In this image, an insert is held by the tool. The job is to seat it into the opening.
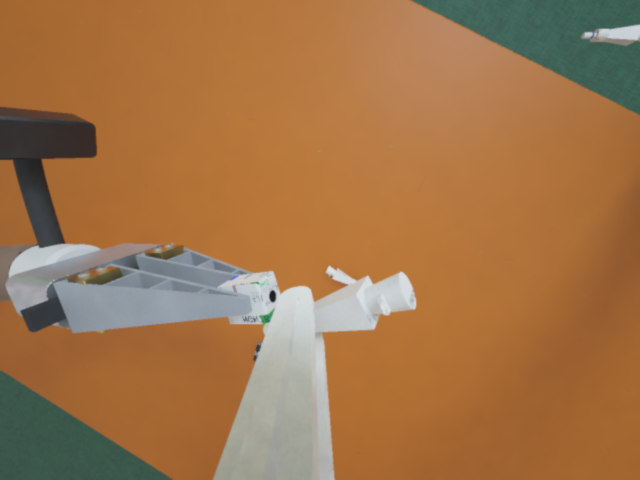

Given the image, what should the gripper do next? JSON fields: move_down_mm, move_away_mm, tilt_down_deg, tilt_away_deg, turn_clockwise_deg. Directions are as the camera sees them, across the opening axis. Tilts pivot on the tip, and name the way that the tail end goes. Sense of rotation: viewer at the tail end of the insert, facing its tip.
{"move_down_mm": -13.7, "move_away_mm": 12.2, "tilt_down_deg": 11, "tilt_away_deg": 8, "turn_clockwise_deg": 0}
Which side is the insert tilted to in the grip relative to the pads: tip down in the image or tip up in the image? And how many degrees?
20° down
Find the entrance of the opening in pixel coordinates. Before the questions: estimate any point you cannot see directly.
(272,296)
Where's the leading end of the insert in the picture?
(267,330)
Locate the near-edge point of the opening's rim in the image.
(269,296)
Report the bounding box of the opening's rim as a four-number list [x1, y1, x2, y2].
[269, 290, 276, 302]
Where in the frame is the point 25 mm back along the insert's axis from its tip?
(317,315)
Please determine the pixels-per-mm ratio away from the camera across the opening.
1.3
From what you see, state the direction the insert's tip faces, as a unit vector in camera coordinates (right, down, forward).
[-0.79, 0.36, 0.50]
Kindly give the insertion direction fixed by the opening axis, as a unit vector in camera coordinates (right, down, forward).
[-0.89, 0.15, 0.44]
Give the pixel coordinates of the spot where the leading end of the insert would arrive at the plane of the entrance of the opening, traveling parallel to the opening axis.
(254,329)
